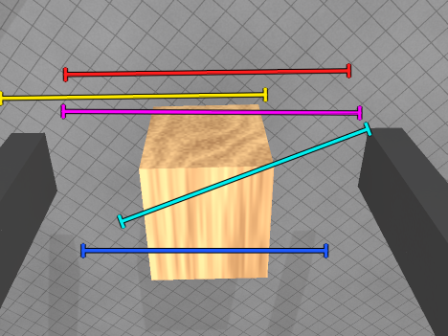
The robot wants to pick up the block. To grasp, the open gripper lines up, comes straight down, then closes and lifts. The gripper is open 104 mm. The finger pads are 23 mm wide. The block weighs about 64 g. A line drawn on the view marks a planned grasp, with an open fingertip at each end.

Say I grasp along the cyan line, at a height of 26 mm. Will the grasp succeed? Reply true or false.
true
